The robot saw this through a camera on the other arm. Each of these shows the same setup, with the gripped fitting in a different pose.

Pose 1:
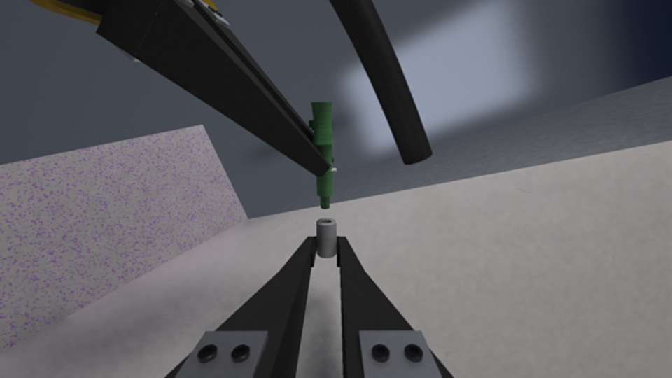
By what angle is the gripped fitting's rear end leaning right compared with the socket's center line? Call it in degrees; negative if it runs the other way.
-1
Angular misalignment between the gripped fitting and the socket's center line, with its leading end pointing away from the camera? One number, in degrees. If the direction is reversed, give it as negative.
5
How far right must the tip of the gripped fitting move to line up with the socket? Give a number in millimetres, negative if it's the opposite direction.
1
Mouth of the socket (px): (326, 221)
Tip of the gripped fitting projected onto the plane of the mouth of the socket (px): (325, 222)

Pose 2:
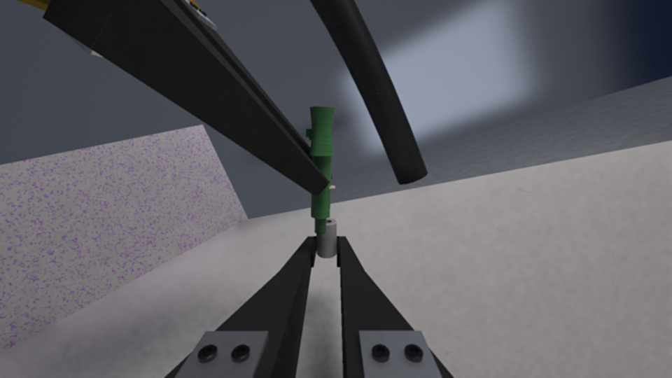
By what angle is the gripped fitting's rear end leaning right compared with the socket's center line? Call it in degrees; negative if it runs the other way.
2
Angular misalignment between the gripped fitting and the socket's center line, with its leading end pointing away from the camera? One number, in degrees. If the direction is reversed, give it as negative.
-3
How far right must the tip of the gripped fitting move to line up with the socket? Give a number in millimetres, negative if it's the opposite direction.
4
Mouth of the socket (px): (326, 221)
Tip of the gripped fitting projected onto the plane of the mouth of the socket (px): (320, 241)

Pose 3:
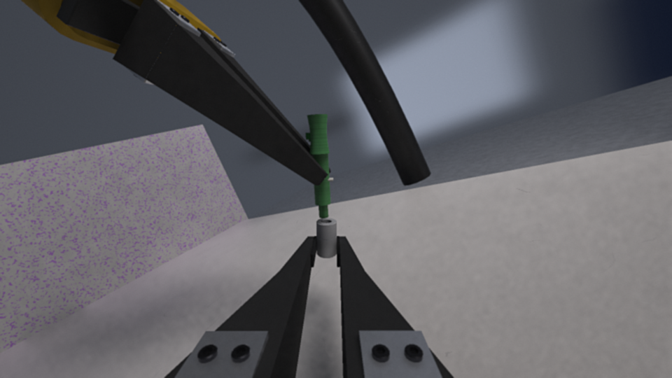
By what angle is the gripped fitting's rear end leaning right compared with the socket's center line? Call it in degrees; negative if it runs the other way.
-3
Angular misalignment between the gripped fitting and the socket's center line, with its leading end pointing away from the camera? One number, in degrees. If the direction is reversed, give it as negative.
-2
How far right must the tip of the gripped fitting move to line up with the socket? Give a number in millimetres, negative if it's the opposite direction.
2
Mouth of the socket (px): (326, 221)
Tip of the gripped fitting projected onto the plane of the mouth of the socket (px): (323, 222)

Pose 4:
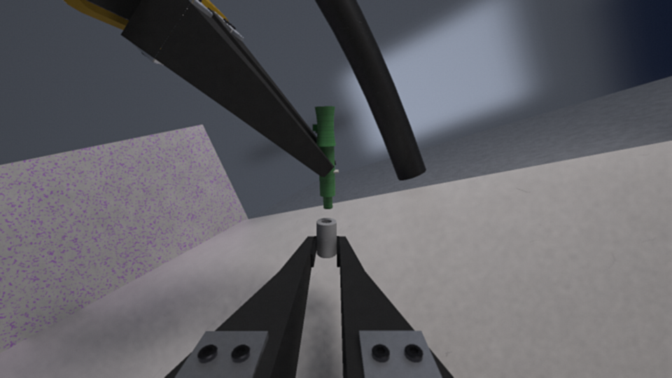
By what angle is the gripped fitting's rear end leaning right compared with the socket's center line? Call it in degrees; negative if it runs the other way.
-1
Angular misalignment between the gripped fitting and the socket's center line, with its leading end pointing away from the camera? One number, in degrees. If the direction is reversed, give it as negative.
2
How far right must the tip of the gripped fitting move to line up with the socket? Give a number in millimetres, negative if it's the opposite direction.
-1
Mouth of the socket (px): (326, 221)
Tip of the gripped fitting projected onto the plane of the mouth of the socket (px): (328, 219)

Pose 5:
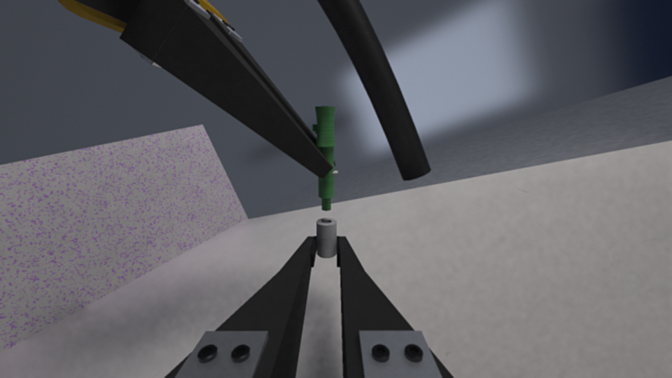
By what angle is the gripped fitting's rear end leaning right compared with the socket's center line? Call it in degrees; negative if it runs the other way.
0
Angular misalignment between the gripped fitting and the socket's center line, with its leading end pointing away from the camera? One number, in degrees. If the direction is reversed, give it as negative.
0
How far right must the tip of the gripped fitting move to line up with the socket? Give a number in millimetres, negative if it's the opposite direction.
0
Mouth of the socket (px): (326, 221)
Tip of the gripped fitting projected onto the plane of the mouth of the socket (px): (326, 221)

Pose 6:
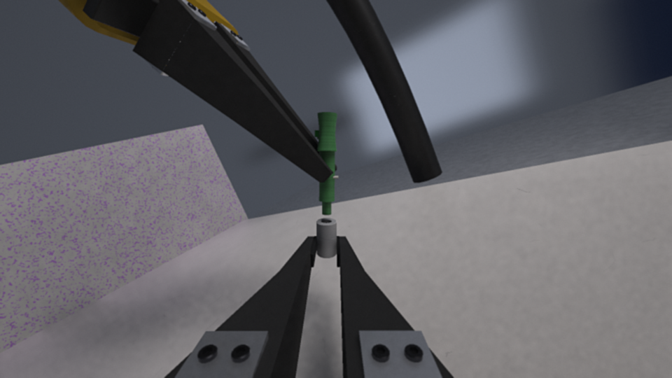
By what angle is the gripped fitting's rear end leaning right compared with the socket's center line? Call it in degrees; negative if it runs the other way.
1
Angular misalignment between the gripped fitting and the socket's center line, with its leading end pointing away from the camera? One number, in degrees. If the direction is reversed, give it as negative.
-7
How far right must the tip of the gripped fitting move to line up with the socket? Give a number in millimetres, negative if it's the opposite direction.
0
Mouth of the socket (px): (326, 221)
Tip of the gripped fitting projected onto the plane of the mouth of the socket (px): (326, 221)

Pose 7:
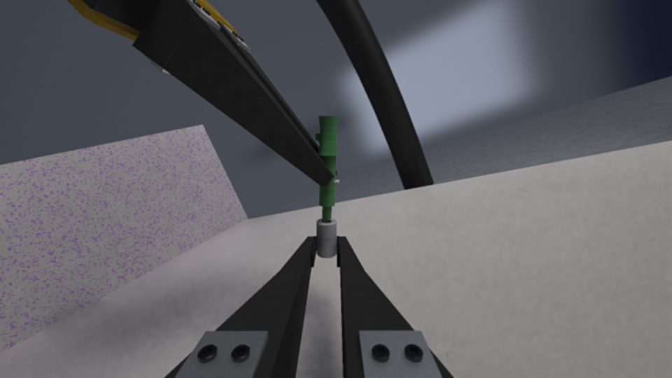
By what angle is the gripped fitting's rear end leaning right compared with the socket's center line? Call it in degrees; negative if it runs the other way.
2
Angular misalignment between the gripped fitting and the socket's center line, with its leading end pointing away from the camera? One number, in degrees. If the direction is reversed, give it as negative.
-2
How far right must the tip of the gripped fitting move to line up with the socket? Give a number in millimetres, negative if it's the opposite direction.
0
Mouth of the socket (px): (326, 221)
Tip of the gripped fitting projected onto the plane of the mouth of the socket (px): (326, 221)

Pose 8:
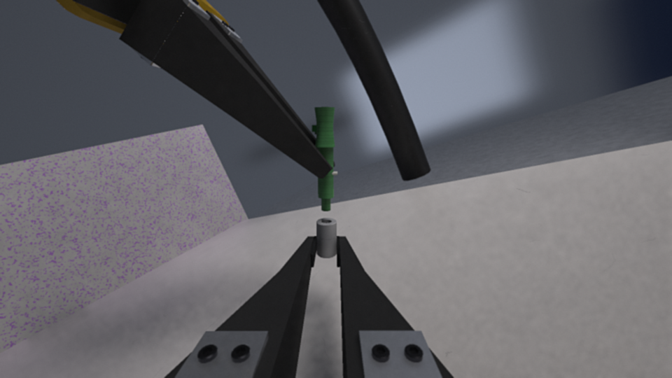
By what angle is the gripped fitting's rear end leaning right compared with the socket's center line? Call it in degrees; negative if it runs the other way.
0
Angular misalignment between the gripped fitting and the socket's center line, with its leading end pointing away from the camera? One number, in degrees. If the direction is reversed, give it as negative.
0
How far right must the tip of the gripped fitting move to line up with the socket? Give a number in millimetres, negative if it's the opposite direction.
0
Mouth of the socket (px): (326, 221)
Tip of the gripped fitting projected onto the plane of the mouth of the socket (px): (326, 221)
